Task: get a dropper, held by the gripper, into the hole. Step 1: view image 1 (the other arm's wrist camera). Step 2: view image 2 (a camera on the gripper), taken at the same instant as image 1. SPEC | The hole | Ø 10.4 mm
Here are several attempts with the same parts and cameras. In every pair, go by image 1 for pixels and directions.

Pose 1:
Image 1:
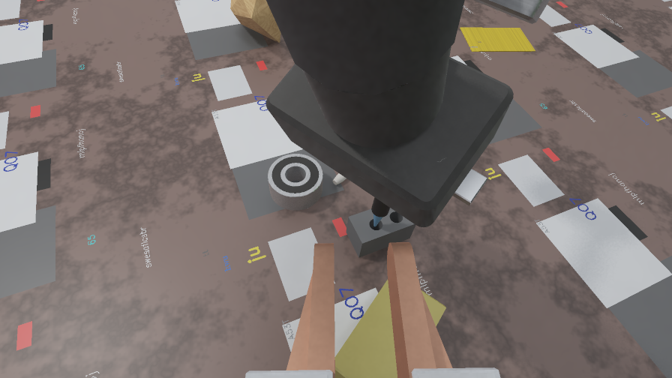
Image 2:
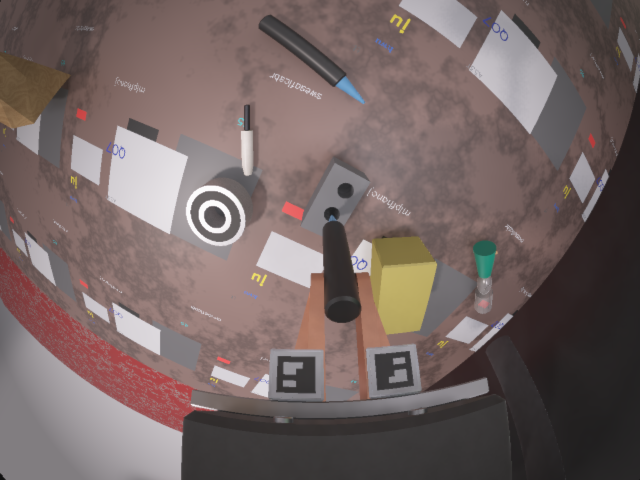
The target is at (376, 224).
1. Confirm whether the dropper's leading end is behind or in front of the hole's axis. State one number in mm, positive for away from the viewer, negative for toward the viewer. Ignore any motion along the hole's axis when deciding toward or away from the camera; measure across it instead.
-1.4
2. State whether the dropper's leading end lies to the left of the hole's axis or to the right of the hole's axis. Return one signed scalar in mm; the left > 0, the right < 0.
+0.5
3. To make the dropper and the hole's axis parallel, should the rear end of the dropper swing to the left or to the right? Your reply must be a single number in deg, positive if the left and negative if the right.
+1
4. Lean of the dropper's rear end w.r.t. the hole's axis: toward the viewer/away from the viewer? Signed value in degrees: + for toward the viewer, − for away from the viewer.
-2
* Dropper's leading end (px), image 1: (374, 225)
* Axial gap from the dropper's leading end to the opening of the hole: 0.2 mm

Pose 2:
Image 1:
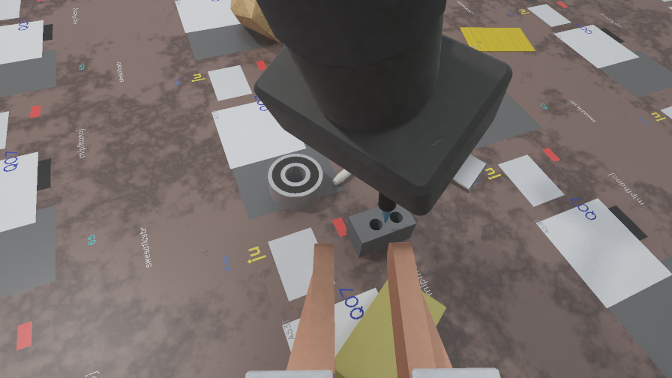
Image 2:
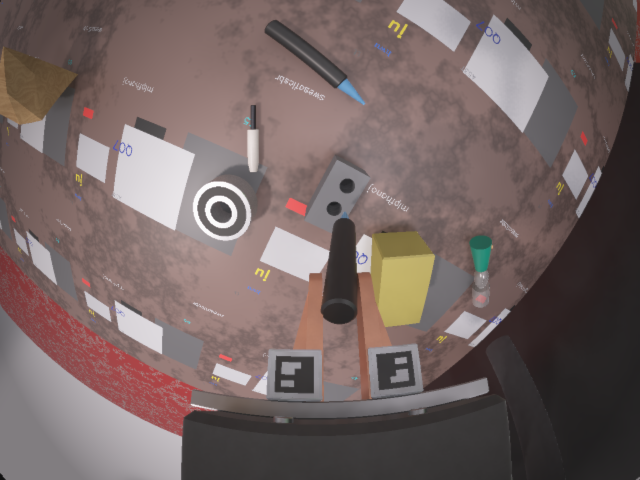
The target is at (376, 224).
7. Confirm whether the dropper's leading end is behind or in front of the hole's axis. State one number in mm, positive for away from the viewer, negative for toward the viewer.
-1.5
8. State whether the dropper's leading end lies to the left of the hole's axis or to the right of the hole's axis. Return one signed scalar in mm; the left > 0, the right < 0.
-6.2
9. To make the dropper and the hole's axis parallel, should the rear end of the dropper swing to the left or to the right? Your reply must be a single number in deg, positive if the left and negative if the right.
-6
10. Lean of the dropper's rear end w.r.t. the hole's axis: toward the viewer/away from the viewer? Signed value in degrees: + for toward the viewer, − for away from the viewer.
-1
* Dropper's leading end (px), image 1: (385, 221)
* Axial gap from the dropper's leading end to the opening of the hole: 9.7 mm

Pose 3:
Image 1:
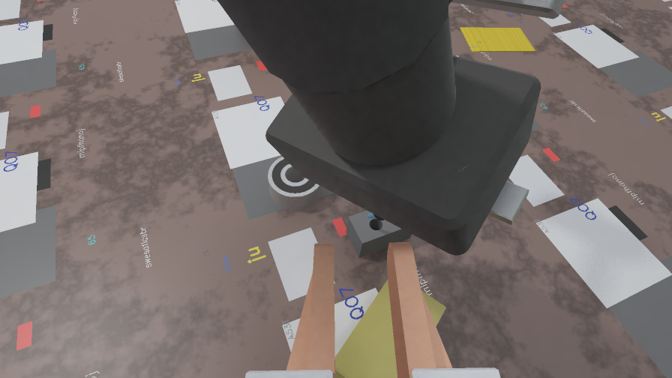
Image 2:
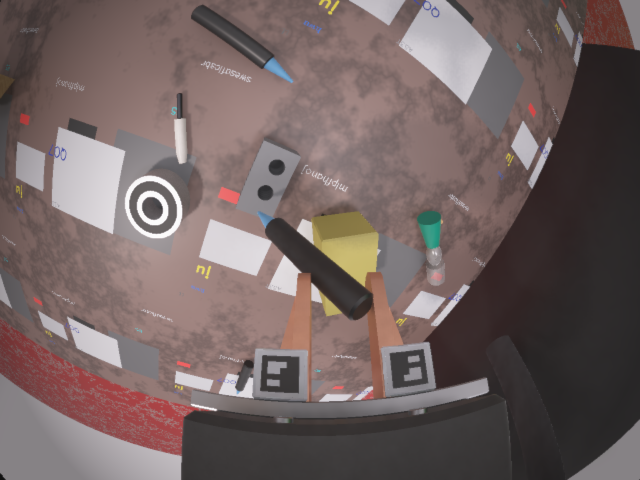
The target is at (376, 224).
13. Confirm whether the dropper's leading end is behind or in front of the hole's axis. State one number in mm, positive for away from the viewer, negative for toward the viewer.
-4.6
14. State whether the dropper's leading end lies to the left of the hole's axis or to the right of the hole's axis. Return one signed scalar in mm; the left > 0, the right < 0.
+7.0
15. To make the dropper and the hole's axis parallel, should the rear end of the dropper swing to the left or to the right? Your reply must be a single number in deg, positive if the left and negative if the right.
+21
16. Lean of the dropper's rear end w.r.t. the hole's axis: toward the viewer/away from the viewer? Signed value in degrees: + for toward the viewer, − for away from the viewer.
+16
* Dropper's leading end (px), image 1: (368, 216)
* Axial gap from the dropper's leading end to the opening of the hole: 14.8 mm
